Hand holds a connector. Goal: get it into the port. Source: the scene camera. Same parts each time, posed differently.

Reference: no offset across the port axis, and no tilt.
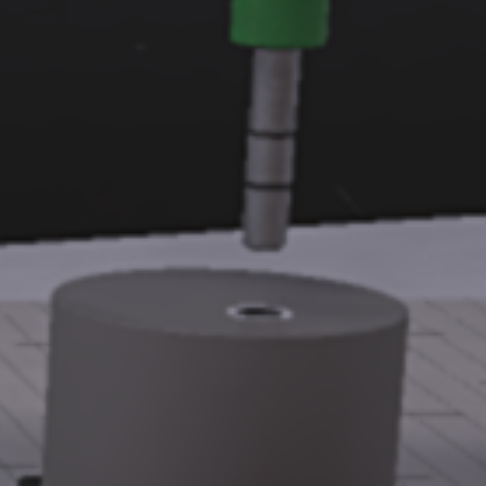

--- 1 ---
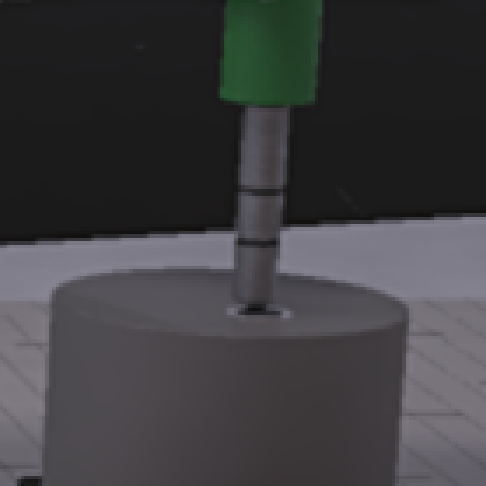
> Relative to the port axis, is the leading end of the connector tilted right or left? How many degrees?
0°
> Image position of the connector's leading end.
[253, 304]

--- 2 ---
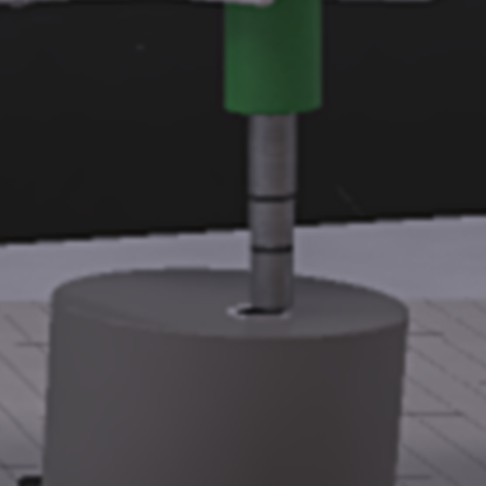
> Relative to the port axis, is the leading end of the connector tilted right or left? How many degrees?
right, 4°
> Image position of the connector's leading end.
[271, 310]

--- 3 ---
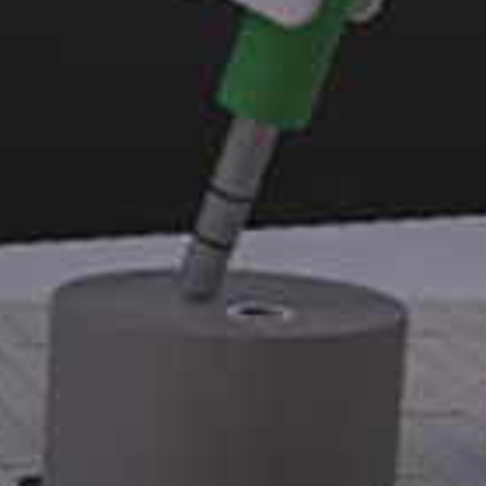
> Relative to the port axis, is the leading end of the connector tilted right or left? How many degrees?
left, 15°
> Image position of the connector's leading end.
[193, 295]

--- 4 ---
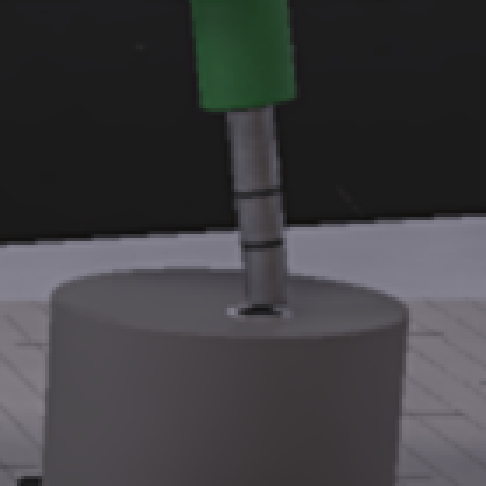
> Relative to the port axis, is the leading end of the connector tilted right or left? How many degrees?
right, 9°
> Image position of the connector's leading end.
[268, 306]

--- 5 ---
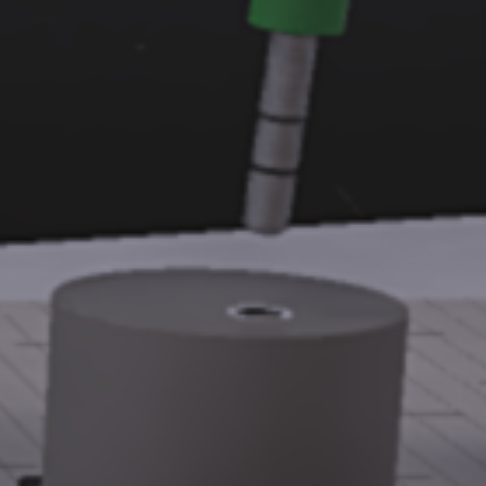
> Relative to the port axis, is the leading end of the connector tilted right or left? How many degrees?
left, 5°
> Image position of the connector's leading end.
[264, 231]

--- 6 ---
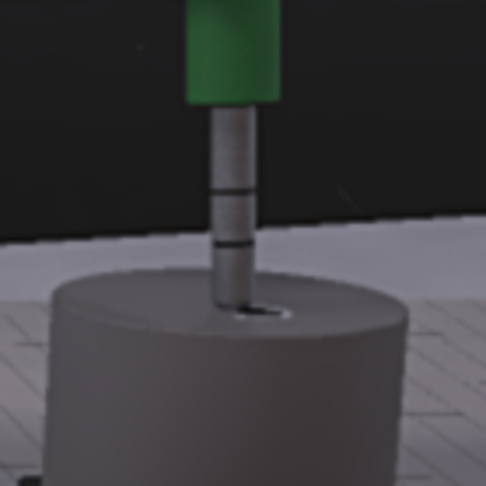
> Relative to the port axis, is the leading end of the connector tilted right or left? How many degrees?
right, 4°
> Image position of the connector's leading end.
[233, 307]

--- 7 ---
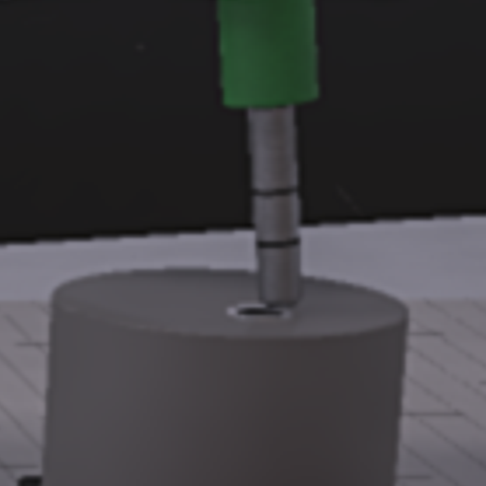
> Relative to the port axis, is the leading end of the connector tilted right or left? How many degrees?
right, 7°
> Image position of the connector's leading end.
[280, 305]
